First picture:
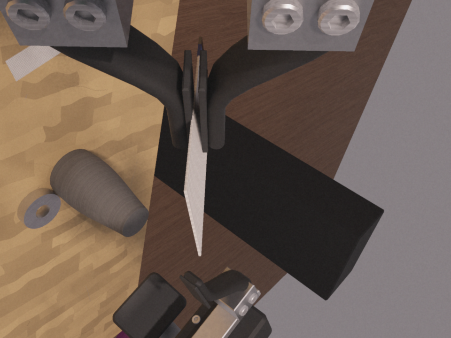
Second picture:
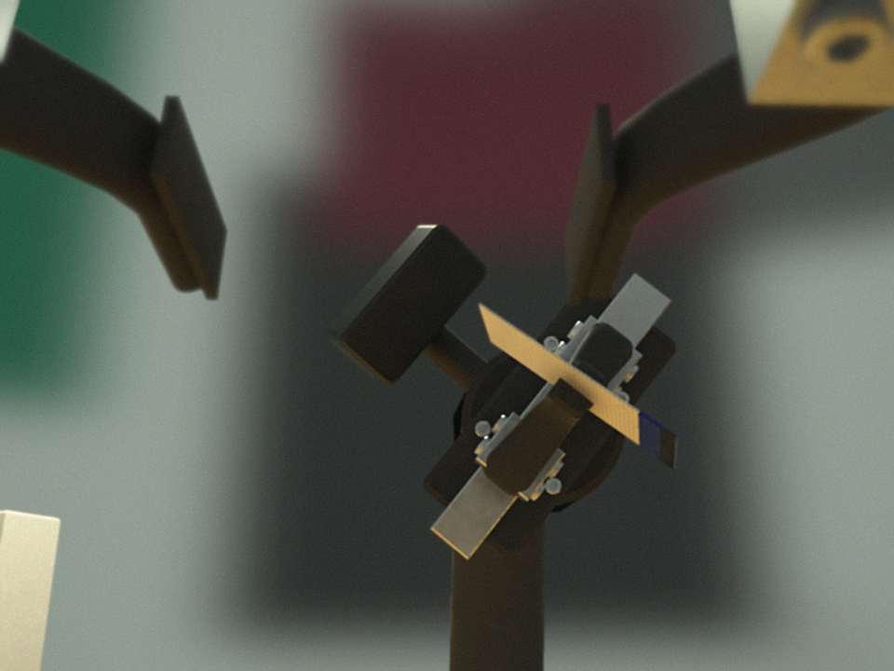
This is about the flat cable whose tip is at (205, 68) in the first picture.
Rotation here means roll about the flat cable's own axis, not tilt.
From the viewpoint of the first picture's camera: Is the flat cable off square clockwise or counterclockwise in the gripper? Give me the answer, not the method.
counterclockwise

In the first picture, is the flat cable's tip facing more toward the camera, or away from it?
away

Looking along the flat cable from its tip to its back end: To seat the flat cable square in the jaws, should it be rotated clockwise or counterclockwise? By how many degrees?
counterclockwise, 6°

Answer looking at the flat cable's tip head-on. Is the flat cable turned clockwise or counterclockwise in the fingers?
clockwise
